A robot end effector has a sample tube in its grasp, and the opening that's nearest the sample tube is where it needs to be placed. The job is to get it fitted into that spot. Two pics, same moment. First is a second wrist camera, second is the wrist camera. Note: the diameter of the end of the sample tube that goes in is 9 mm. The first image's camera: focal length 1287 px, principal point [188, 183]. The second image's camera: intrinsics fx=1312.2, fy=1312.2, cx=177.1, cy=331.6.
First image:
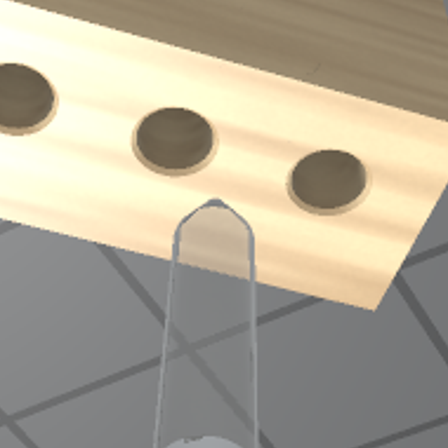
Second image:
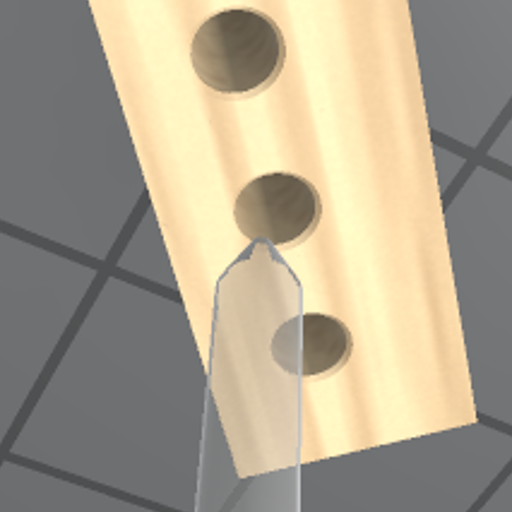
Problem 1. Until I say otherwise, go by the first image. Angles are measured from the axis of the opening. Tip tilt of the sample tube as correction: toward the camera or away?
As correction, the tip should be tilted 10° toward the camera.

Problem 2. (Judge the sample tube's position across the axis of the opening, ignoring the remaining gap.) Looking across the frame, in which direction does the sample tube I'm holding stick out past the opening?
To the right.

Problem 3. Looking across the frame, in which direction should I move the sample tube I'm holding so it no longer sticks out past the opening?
To the left.

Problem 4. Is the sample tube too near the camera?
Yes

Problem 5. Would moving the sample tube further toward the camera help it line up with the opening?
No

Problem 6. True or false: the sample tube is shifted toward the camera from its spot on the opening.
True
